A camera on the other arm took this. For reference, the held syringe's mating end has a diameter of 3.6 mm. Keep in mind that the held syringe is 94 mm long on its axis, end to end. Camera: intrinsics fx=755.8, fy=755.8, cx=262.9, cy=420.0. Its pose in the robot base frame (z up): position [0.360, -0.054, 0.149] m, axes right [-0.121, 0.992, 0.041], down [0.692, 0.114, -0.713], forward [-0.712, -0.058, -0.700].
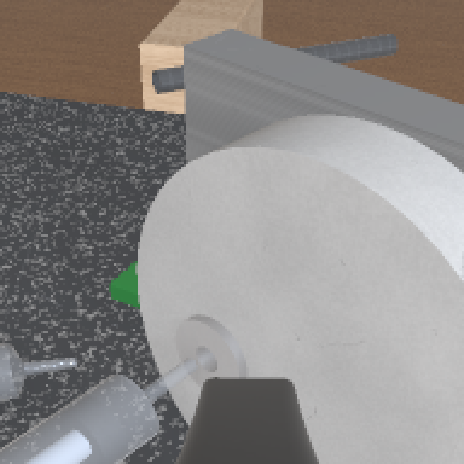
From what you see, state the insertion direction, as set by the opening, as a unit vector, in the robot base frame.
[-0.84, 0.54, 0.00]

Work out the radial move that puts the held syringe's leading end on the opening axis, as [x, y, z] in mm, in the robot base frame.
[2.2, 3.4, 3.4]

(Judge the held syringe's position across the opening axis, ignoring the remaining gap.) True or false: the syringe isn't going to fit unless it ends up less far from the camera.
True

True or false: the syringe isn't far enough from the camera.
False
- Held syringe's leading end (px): (192, 364)
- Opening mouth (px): (206, 359)
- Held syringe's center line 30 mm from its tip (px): (84, 440)
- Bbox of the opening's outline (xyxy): [196, 346, 217, 372]
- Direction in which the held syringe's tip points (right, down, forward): [0.65, -0.54, 0.53]
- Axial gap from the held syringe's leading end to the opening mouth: 0.2 mm
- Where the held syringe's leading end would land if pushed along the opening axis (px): (193, 363)
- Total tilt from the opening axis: 2°
